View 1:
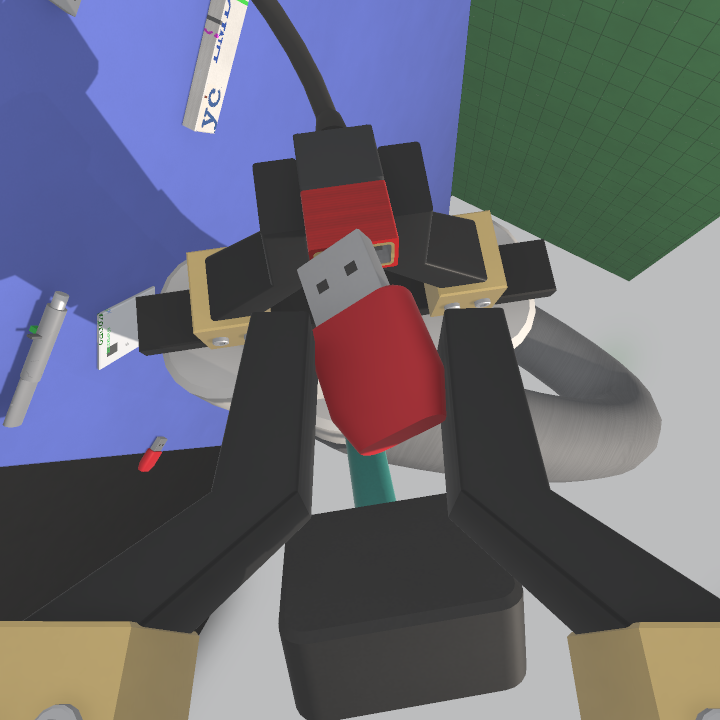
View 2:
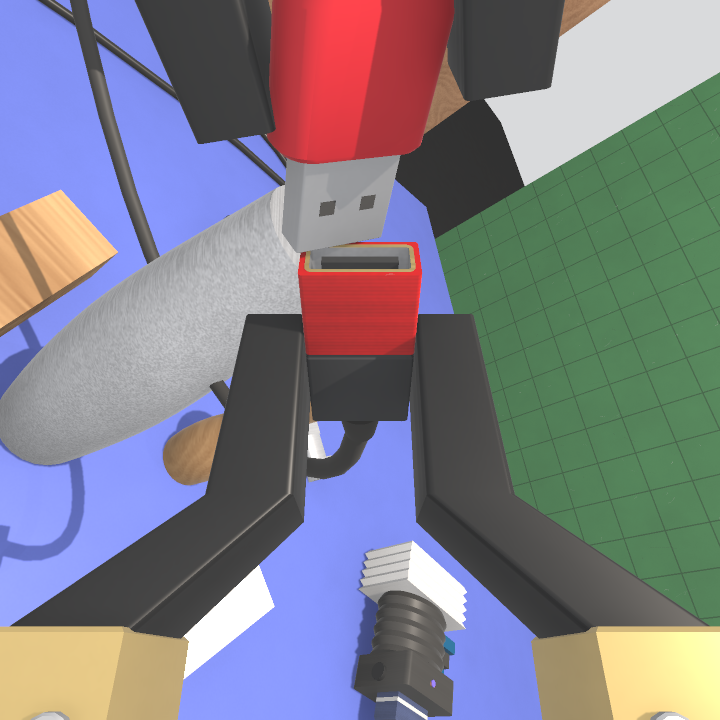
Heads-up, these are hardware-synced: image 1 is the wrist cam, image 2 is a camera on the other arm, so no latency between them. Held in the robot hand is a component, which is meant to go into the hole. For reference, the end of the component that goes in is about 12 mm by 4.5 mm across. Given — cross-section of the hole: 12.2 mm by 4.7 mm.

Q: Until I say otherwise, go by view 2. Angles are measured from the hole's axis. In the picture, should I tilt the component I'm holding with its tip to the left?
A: No
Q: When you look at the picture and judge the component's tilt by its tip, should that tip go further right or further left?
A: The tip should go further right.
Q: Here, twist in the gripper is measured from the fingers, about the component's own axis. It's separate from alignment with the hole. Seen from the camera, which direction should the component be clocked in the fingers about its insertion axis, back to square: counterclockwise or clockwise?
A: clockwise
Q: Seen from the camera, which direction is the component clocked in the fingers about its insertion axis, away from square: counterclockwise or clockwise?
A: counterclockwise
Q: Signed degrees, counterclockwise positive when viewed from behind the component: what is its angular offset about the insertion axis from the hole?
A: +30
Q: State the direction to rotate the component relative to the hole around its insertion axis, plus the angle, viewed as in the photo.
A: clockwise, 30°
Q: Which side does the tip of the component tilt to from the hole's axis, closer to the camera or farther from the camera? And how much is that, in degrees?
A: farther, 3°
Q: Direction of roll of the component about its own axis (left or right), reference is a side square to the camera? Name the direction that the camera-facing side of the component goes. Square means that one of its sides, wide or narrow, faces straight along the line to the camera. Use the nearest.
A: right
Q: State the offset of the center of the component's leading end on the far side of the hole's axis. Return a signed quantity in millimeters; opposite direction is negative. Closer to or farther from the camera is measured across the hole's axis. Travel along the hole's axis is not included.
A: +3.3
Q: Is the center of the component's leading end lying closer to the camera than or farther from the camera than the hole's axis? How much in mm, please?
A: farther, 3.3 mm
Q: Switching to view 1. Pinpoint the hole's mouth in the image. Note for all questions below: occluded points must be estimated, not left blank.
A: (354, 258)
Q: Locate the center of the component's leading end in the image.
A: (333, 254)
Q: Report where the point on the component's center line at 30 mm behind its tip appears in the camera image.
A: (398, 425)
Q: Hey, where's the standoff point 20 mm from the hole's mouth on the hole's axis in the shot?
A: (374, 364)
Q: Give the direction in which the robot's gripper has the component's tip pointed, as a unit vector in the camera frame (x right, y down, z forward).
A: [-0.32, -0.86, 0.41]
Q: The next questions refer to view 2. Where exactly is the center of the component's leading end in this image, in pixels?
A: (332, 235)
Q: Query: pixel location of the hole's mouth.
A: (359, 258)
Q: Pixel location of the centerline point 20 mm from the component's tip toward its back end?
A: (359, 63)
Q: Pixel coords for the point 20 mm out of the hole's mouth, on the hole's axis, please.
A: (359, 80)
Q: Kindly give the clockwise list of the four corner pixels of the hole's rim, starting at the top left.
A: (311, 247), (408, 247), (411, 269), (308, 269)
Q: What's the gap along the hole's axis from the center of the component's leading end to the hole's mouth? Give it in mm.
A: 1.1 mm
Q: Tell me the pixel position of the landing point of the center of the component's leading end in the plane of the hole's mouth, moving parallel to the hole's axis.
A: (332, 243)
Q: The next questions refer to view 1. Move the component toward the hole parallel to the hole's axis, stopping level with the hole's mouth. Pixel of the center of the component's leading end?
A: (332, 248)
